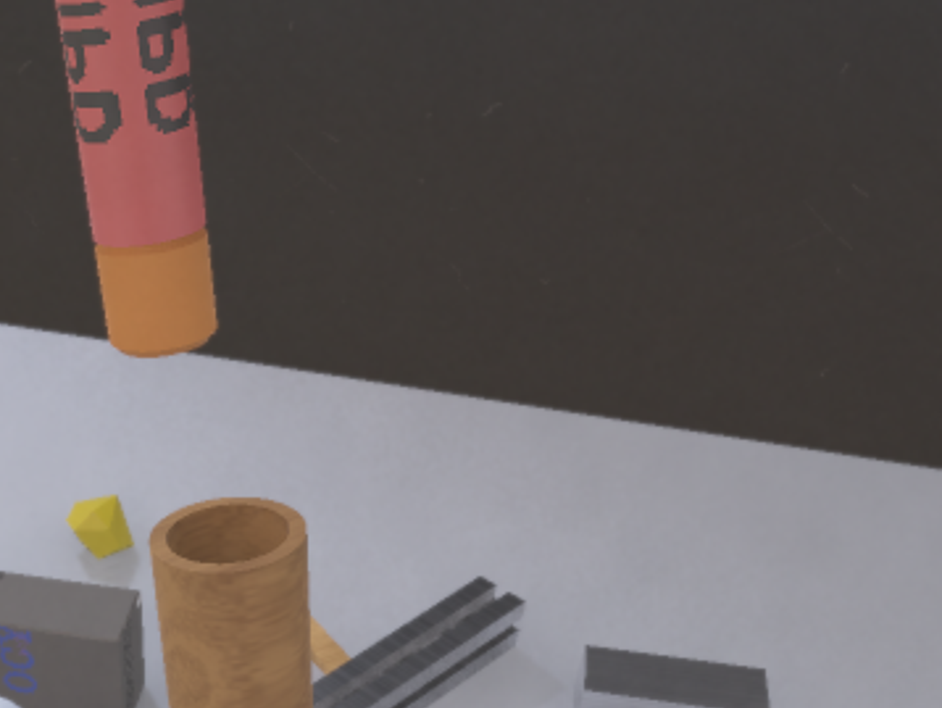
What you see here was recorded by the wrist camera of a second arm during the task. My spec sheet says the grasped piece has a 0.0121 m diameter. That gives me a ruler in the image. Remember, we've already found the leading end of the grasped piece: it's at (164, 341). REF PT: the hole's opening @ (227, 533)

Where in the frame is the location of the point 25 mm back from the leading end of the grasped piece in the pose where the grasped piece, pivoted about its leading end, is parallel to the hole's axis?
(138, 93)
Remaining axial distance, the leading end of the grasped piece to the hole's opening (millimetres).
23 mm
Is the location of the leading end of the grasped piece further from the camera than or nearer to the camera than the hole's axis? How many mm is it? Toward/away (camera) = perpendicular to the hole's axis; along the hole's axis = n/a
Further, 3 mm
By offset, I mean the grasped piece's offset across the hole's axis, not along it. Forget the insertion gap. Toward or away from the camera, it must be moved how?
Toward the camera
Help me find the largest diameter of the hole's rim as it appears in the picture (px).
124 px
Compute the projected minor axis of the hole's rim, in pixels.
58 px
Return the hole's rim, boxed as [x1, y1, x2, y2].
[166, 504, 289, 563]
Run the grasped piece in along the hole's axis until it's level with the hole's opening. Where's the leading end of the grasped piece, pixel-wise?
(183, 526)
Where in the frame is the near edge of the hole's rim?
(231, 563)
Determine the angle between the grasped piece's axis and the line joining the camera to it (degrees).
73°
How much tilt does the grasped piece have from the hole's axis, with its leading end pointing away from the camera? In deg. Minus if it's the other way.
-2
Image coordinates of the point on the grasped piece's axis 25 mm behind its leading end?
(131, 93)
